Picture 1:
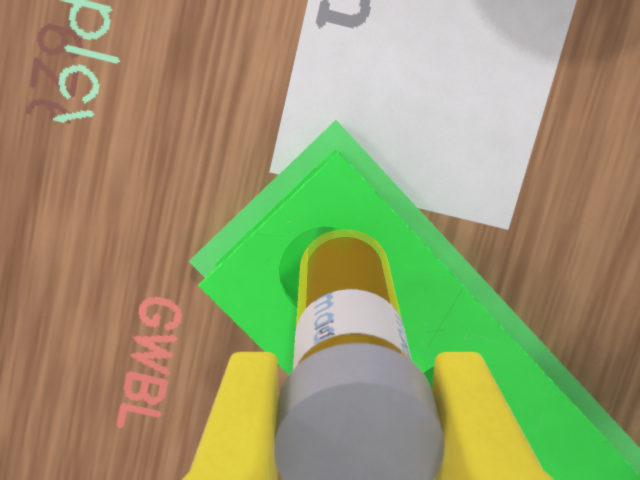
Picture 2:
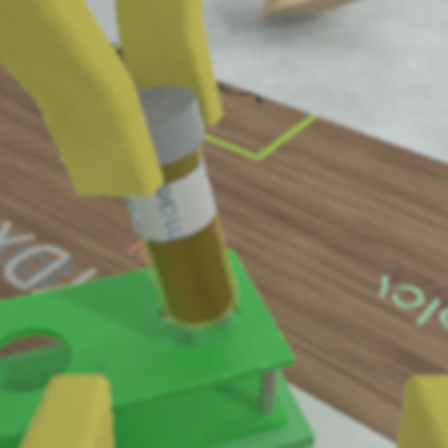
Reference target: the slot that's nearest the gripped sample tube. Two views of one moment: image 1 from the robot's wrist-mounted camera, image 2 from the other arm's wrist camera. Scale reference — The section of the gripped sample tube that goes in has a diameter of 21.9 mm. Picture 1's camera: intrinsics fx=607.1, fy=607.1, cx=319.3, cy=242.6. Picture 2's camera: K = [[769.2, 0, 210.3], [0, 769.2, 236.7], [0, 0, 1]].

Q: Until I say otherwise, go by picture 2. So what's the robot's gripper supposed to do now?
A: Swing the gripped sample tube's rear end 13° right and 7° towards the camera, pivoting on its tip. Move the gripped sample tube 1.0 mm left and 5.5 mm away from the camera. Then guide it straight in.

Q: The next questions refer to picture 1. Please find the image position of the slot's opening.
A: [325, 272]

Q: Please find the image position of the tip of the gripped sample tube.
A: [344, 268]

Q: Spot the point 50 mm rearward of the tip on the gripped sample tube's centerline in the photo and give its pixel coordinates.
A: [354, 399]

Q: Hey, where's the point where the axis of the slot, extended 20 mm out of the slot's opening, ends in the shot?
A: [326, 291]

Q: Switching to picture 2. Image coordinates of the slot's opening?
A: [199, 317]

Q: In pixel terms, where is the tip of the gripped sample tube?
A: [202, 306]

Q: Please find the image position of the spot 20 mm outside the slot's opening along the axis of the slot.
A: [198, 266]

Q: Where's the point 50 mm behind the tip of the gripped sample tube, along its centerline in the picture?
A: [156, 153]

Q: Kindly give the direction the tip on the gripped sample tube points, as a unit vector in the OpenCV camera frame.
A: [0.23, 0.82, 0.52]

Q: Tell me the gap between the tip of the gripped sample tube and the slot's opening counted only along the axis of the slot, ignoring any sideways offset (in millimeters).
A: 9.7 mm

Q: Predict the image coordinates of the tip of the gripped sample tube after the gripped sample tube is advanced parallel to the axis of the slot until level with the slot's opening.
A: [202, 330]

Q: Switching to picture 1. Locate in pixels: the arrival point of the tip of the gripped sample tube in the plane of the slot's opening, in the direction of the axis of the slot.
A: [342, 260]

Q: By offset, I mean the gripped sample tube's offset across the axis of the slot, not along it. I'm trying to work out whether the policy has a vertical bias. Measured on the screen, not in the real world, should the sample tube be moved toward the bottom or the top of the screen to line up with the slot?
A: Bottom

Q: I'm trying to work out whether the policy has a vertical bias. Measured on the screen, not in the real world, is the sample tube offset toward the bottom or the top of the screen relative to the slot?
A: Top

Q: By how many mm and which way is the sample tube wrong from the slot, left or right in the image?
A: 4.5 mm right

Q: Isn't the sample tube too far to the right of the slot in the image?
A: Yes
